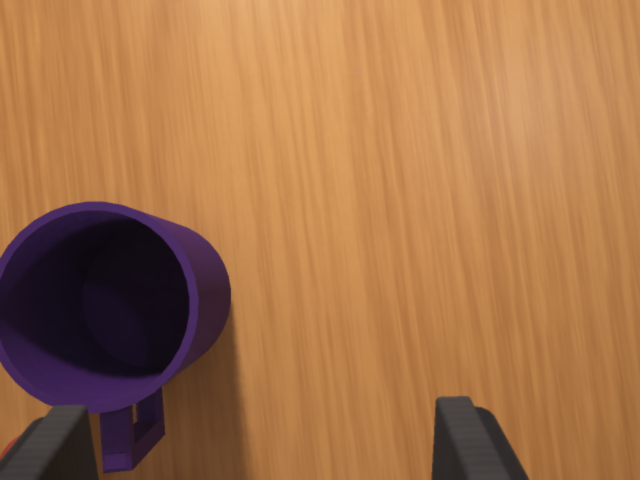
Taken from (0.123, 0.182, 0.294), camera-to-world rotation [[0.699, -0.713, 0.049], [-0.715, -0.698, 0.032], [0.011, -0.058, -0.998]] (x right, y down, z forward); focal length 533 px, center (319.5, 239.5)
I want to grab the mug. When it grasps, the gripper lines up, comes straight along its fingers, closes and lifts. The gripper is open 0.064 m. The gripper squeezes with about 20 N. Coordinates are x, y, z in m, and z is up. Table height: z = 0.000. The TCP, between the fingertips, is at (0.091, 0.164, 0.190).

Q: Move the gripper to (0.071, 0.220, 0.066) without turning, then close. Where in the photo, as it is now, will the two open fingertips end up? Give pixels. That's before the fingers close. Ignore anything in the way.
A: (89, 297) and (240, 293)

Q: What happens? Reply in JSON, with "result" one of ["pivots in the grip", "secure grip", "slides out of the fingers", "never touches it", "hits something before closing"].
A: {"result": "secure grip"}

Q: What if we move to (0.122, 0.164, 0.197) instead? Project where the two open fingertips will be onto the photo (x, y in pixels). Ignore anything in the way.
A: (203, 346) and (558, 338)

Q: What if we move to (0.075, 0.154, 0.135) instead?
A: (157, 457) and (377, 452)

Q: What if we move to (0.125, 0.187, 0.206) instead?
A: (107, 245) and (493, 238)

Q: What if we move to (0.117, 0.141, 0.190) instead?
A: (280, 444) and (613, 436)
